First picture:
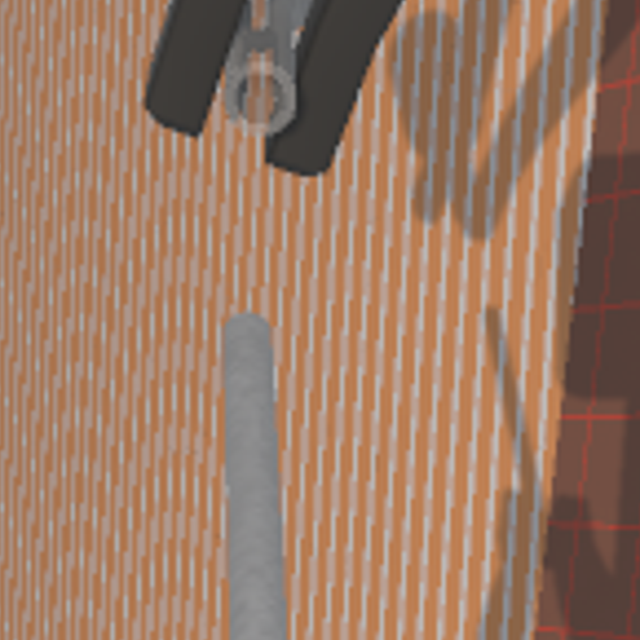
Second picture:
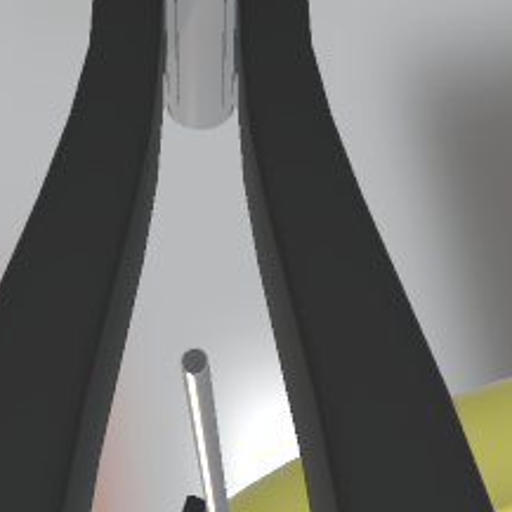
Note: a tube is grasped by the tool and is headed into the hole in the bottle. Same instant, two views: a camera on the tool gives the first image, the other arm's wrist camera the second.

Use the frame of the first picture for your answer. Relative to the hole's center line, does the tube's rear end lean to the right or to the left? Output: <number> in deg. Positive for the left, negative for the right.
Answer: -1
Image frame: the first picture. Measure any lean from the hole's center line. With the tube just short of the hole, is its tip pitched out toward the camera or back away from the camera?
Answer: Out toward the camera
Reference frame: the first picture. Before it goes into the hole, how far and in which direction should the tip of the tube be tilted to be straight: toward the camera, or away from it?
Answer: 7° away from the camera
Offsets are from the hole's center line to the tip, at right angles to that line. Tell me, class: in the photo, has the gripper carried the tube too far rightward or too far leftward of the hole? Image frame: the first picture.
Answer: It has carried it too far leftward.
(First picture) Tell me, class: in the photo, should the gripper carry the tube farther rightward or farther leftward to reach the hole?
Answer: It should carry it farther rightward.
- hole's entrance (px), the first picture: [260, 99]
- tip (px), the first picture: [247, 334]
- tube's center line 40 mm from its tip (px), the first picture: [257, 596]
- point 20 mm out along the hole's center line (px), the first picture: [260, 160]
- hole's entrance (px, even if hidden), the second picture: [200, 103]
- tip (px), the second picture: [194, 361]
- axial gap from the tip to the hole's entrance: 63 mm
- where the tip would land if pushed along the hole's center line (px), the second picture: [192, 96]
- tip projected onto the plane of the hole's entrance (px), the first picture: [249, 105]
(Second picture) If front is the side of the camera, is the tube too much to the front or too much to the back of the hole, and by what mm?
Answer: Too much to the back, 1 mm.
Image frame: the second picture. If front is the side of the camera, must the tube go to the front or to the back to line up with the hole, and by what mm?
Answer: To the front, 1 mm.
